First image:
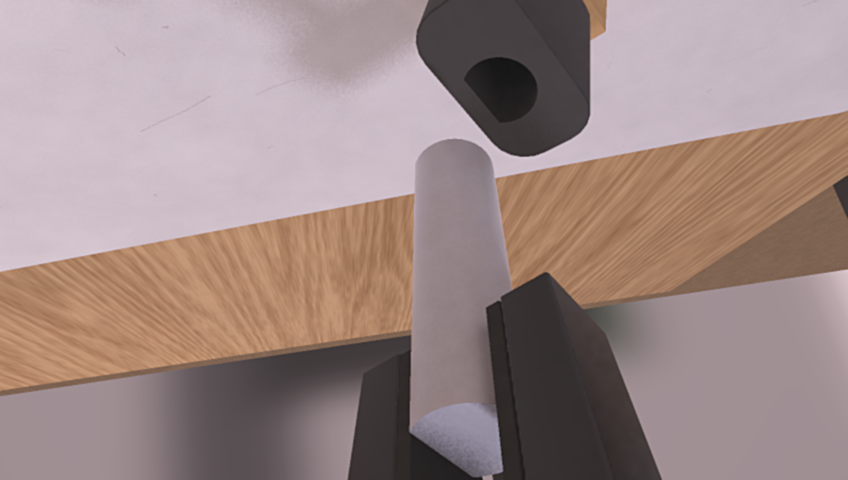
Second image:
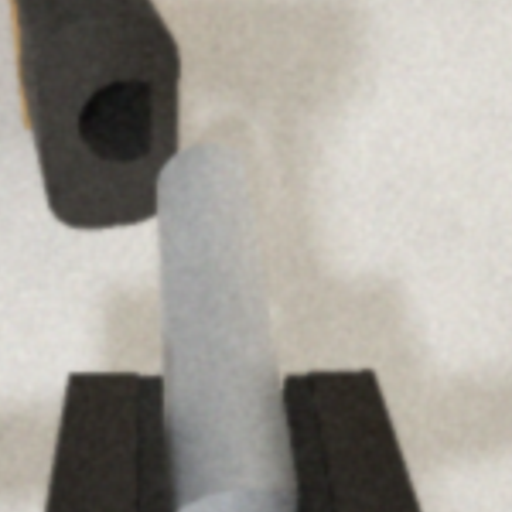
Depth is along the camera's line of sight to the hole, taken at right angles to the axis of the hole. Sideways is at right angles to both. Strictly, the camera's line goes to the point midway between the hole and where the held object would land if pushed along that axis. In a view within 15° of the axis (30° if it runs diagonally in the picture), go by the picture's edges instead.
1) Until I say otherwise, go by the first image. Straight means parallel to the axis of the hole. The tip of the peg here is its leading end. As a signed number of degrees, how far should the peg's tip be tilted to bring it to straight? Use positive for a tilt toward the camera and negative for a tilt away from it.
+8.3°
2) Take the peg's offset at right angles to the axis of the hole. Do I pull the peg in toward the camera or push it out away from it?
Pull it in toward the camera, 6 mm.
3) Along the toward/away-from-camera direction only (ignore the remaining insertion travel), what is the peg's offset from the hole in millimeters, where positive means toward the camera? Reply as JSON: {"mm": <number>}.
{"mm": -6}
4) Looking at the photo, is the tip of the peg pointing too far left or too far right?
It's pointing too far left.
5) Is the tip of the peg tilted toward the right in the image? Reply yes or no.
no
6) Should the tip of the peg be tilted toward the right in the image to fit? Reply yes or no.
yes
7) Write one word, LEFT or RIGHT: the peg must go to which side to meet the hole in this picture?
RIGHT
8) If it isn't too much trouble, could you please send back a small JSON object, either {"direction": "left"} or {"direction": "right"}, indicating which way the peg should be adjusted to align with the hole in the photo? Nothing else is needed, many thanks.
{"direction": "right"}
